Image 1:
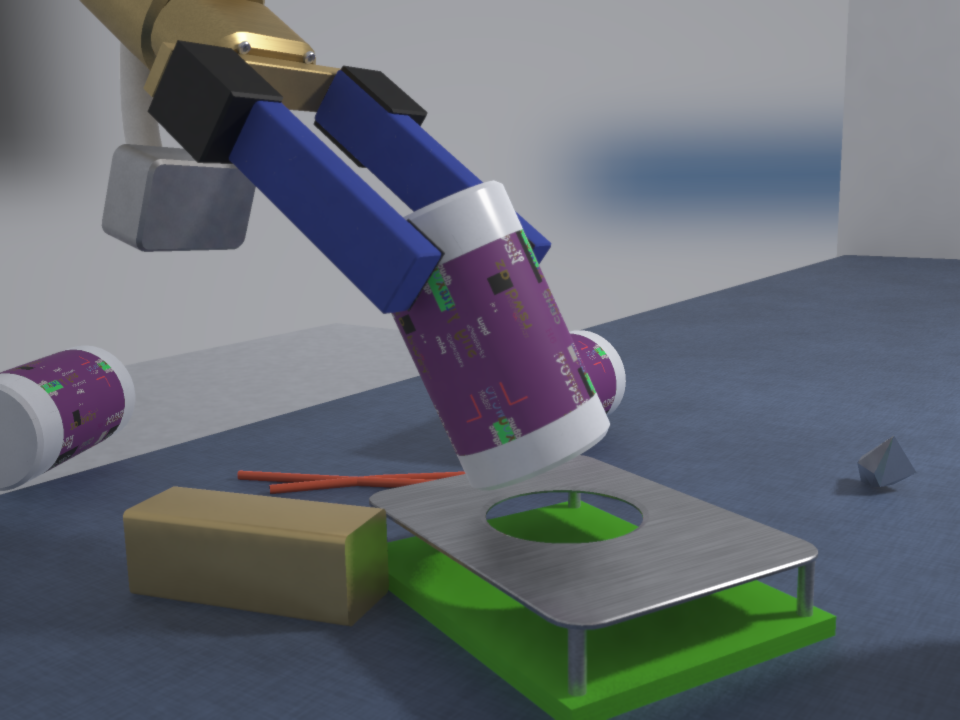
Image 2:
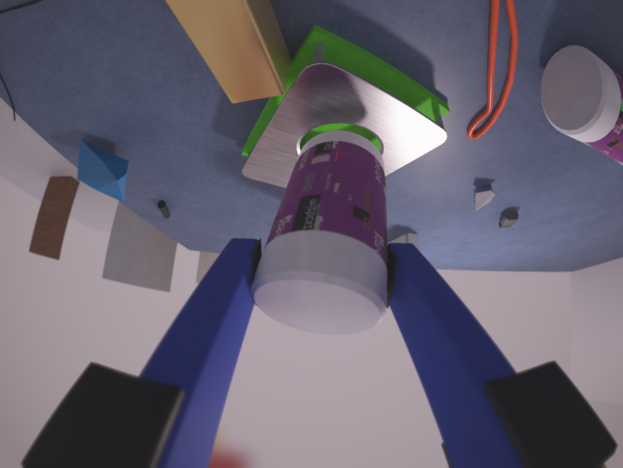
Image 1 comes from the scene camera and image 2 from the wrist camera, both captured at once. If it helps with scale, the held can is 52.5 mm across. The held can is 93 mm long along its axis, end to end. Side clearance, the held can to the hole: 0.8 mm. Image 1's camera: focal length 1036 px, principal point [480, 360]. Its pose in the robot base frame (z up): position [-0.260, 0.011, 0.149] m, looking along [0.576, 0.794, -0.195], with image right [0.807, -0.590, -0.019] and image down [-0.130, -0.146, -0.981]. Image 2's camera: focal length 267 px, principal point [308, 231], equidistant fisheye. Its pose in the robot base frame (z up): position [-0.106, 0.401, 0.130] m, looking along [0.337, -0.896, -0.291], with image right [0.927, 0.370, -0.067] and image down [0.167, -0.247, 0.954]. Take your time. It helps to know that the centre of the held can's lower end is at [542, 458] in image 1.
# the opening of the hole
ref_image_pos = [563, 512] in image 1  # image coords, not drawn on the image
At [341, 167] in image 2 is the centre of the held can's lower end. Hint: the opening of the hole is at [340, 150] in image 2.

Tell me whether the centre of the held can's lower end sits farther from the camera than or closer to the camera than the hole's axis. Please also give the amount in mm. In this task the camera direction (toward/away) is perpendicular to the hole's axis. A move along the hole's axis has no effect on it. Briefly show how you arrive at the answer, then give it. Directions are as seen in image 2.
Image 2: leading end at [341, 167], hole at [340, 150]
Image 1: leading end at [542, 458], hole at [563, 512]
Let g be the gap along the axis, d the offset away from image 2's camera, and s the offset to the right in image 2
s ≈ 0.7 mm
In image 2 it looks 10.3 mm out along the axis: 0.82 g + 0.57 d = 10.3
In image 1 it looks -7.4 mm across the axis (right is positive): 0.93 d + 0.37 s = -7.4
Solving: g = 18.3 mm, d = -8.2 mm
Answer: Closer, 8.2 mm
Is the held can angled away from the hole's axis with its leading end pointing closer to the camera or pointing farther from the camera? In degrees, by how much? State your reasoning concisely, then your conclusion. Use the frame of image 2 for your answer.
If it were straight, the held can would be seen about 59° from end-on
It's seen about 35° from end-on
Its tail end leans 59 - 35 = 24° closer to the camera, so its leading end points farther from the camera
Answer: Farther, 24 degrees
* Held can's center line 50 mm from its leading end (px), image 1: [482, 326]
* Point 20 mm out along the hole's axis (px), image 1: [563, 456]
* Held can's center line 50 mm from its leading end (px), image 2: [331, 228]
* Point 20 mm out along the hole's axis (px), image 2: [339, 176]
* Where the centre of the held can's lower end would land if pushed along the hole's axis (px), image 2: [341, 143]
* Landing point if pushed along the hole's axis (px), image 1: [542, 508]
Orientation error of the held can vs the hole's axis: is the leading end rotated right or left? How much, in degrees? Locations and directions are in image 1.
Right, 24 degrees
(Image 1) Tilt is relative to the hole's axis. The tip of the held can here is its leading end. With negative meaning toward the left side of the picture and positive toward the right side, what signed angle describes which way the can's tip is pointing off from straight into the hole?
+24°
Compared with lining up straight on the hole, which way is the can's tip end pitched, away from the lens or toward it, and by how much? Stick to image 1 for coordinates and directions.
Toward the lens, 5°
